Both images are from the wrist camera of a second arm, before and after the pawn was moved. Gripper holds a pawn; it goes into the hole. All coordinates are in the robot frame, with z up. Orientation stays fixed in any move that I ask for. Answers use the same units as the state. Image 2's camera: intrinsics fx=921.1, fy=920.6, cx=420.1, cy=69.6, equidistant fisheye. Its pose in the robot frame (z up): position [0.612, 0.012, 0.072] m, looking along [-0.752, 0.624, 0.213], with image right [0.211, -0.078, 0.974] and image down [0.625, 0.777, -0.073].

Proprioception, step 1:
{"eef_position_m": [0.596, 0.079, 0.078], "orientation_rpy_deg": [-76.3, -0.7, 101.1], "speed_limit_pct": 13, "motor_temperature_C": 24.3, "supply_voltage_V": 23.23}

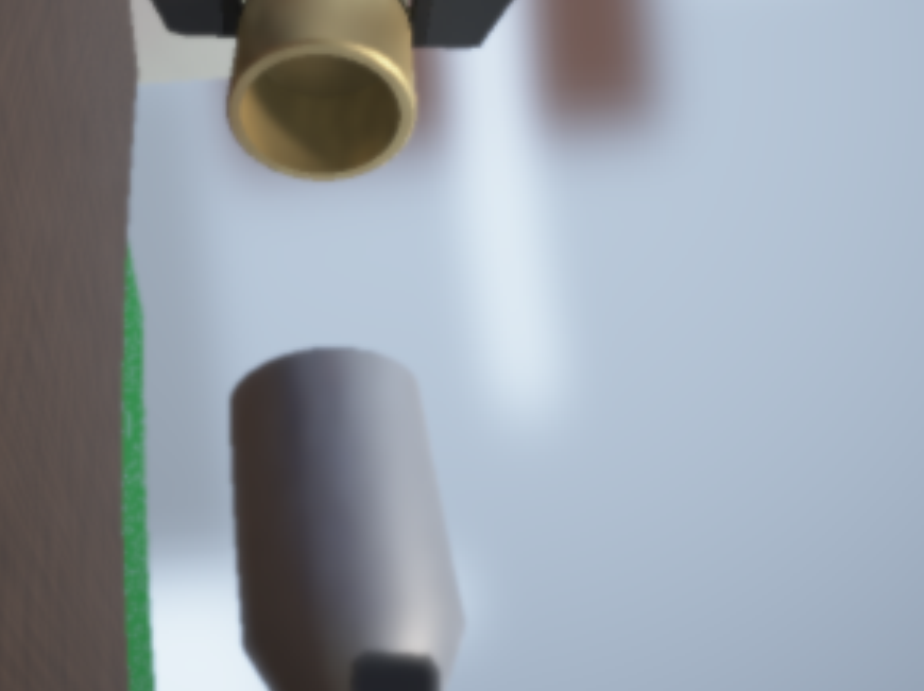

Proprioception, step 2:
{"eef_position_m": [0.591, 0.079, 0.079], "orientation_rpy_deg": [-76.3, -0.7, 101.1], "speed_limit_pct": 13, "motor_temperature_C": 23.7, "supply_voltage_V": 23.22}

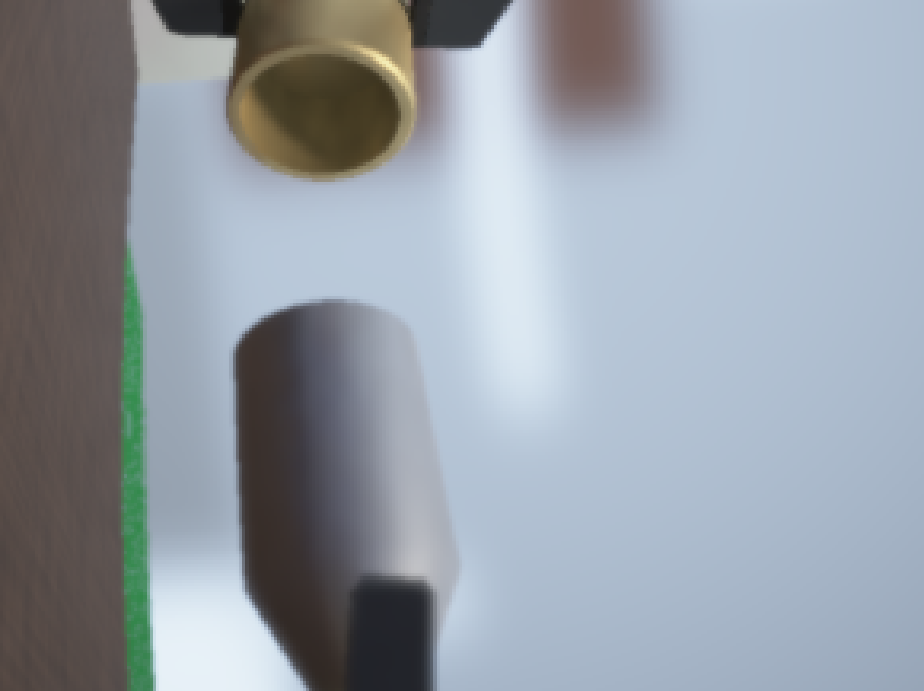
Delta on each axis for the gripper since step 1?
[-0.005, 0.000, 0.001]

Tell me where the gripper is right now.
[0.591, 0.079, 0.079]

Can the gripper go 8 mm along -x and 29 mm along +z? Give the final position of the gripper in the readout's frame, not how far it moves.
[0.583, 0.079, 0.108]
